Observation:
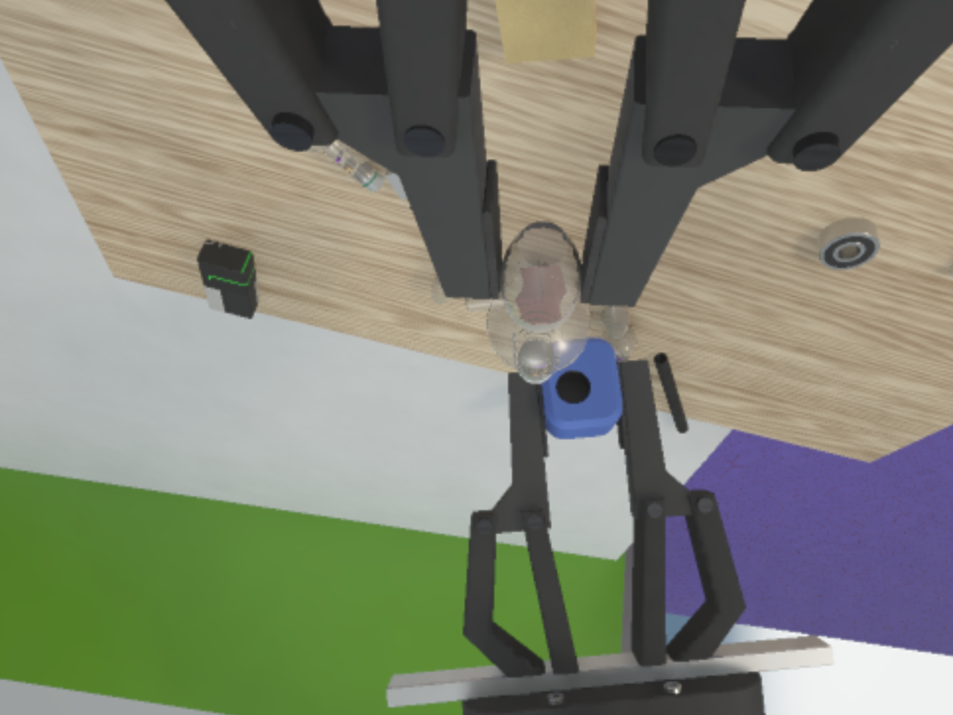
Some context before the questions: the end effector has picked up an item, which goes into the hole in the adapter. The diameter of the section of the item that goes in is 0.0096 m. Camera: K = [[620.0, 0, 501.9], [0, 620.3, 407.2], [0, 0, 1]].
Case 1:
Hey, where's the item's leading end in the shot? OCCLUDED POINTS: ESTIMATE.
(535, 368)
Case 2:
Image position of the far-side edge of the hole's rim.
(575, 371)
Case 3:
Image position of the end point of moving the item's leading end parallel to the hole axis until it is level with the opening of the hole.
(534, 381)
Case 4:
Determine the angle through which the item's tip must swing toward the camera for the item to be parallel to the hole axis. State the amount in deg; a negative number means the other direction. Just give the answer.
3
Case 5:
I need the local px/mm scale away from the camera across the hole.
3.2
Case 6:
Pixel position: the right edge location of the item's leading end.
(550, 370)
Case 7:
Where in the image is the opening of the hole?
(573, 387)
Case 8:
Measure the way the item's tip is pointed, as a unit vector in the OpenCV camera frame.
[0.04, 0.21, 0.98]
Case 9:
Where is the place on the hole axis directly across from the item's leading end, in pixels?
(576, 373)
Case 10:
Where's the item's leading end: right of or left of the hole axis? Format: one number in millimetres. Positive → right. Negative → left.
-11.4
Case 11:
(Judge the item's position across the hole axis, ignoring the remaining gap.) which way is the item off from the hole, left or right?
left
